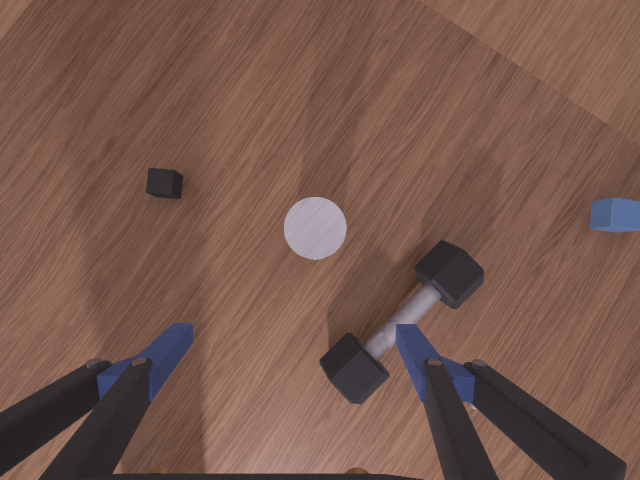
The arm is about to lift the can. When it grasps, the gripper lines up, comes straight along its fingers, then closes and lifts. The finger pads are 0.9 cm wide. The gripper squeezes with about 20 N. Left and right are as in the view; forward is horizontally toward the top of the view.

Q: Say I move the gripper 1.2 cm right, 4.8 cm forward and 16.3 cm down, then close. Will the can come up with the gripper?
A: Yes.
